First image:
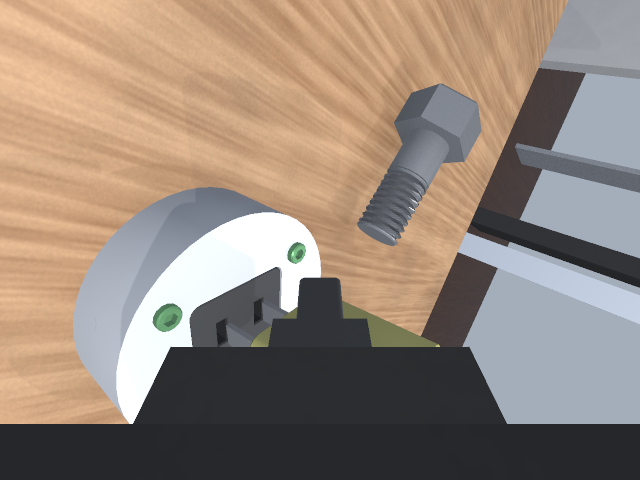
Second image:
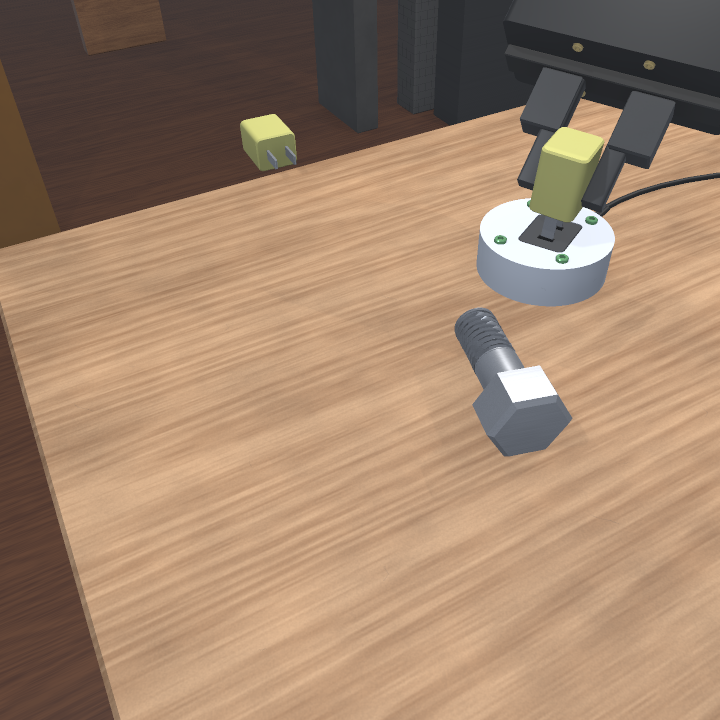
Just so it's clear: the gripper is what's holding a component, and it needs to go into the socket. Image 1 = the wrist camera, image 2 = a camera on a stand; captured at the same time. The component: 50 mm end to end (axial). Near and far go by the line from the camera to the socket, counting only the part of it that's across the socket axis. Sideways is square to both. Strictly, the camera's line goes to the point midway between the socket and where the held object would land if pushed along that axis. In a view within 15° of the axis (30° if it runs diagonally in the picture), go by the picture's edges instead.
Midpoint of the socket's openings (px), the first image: (241, 321)
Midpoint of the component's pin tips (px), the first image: (246, 321)
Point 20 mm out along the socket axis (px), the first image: (293, 359)
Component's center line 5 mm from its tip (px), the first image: (259, 328)
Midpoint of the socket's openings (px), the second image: (550, 232)
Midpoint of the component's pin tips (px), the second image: (551, 231)
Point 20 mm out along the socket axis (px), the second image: (556, 198)
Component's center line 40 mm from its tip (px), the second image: (569, 162)
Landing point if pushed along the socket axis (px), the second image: (551, 233)
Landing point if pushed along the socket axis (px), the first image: (243, 318)
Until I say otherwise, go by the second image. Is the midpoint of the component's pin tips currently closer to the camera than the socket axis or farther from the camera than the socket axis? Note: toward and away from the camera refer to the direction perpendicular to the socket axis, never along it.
Closer
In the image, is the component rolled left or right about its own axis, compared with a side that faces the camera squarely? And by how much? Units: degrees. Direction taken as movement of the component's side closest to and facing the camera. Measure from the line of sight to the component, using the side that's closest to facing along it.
Left, 13 deg
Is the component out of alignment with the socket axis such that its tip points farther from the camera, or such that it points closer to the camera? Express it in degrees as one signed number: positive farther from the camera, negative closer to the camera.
3
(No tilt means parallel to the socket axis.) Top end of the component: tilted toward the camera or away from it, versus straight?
Toward
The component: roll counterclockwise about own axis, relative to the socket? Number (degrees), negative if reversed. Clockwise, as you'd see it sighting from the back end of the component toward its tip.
1
